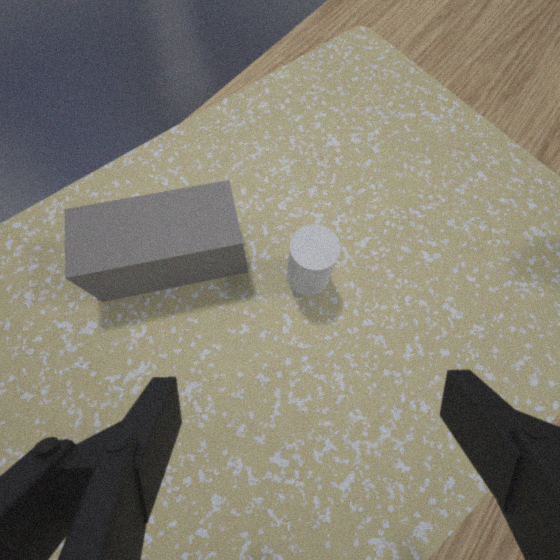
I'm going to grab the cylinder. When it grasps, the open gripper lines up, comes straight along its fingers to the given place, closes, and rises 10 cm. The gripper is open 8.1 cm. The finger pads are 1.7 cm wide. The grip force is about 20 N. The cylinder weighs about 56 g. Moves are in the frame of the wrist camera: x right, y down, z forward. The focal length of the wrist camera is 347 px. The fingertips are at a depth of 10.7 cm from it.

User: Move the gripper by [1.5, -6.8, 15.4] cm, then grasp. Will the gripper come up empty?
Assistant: No.

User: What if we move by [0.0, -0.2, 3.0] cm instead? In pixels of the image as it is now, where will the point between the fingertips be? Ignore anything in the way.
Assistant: [305, 365]

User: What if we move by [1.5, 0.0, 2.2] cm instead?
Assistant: [347, 377]
